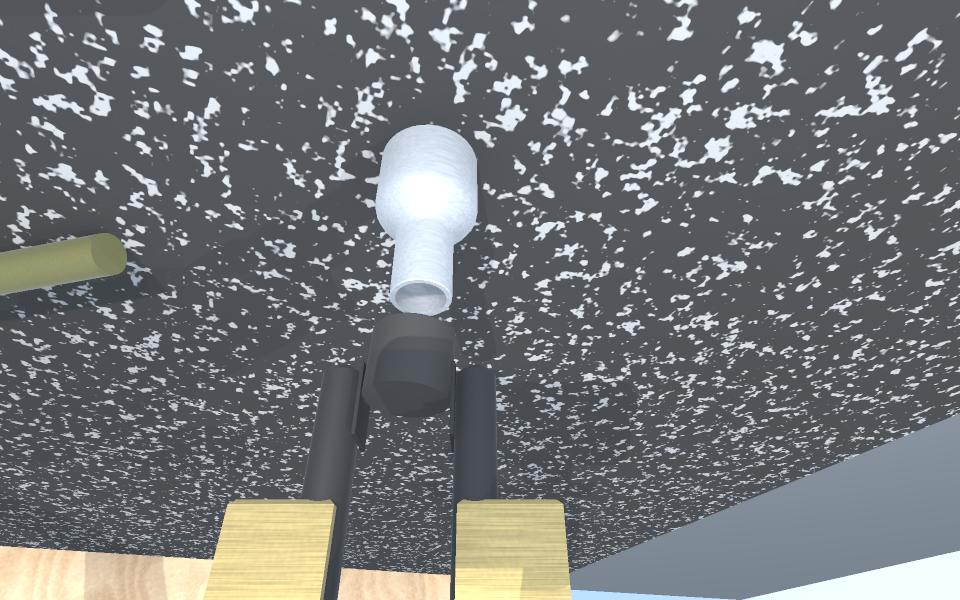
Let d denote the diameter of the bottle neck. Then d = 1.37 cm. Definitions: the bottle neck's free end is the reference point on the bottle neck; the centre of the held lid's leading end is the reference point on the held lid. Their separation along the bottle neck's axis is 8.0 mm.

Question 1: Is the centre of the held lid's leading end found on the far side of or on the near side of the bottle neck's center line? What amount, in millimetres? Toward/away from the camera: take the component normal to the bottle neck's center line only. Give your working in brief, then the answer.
Leading end at [414, 334], bottle neck at [420, 298]
Gap along the axis ≈ 8.0 mm
Pushed straight on, it lands at [417, 304]
Its miss has a component of 5.6 px to the far side
Scale that way ≈ 2.73 px/mm
Offset = 5.6 / 2.73 = 2.1 mm
Final answer: 2.1 mm to the far side
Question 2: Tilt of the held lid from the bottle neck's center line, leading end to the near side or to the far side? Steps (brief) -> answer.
Leading end at [414, 334]
10 mm back along its center line: [409, 376]
If it were straight, that would be at [411, 375]
The difference has a component of 1.5 px to the far side
At about 2.44 px/mm, that's 1.5 / 2.44 = 0.6 mm
Its tail end leans asin(0.6 / 10) = 3° that way, so its leading end points to the near side
Final answer: Near side
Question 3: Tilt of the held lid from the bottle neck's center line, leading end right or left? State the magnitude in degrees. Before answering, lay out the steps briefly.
Leading end at [414, 334]
10 mm back along its center line: [409, 376]
If it were straight, that would be at [411, 375]
The difference has a component of 2.8 px left
At about 4.97 px/mm, that's 2.8 / 4.97 = 0.6 mm
Its tail end leans asin(0.6 / 10) = 3° that way, so its leading end points right
Final answer: 3° right
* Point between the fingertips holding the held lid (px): [410, 372]
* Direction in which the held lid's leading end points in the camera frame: [0.05, -0.83, 0.56]
